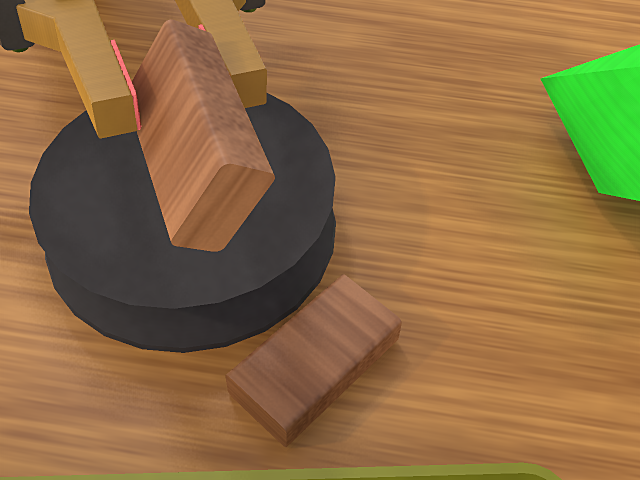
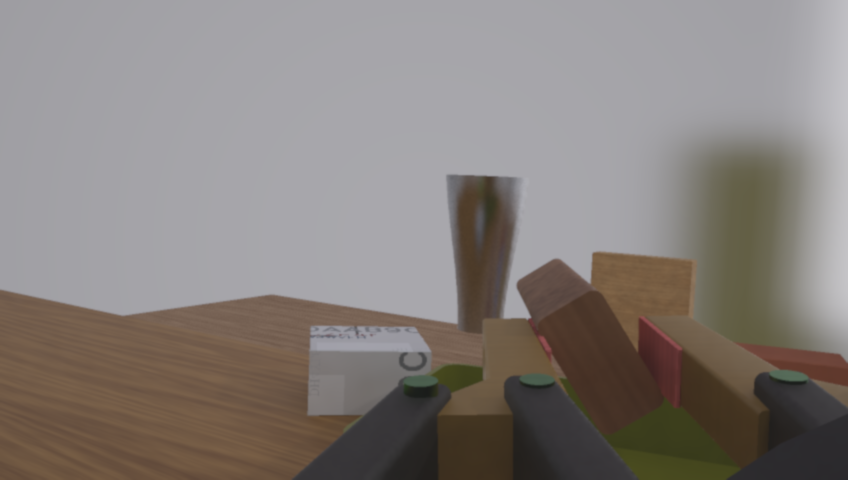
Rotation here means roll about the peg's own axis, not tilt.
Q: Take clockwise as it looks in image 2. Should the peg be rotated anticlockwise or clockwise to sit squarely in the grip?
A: clockwise
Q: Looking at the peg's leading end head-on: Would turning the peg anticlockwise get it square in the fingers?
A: yes
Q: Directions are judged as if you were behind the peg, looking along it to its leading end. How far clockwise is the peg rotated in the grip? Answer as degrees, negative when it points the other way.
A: -31
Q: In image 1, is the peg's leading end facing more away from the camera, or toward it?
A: toward
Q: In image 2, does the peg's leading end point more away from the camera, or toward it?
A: away
